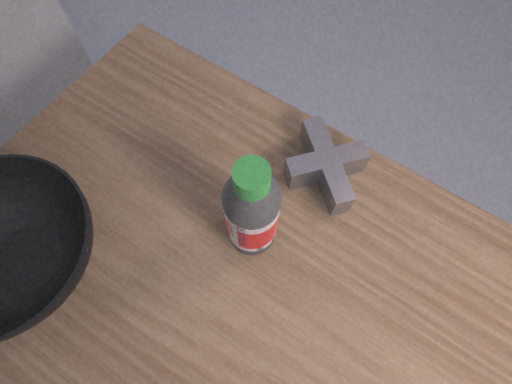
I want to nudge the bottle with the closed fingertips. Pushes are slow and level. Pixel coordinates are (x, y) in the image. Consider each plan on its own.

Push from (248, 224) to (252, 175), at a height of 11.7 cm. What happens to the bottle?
It starts to tip over.

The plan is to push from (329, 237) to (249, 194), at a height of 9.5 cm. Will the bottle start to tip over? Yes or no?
Yes
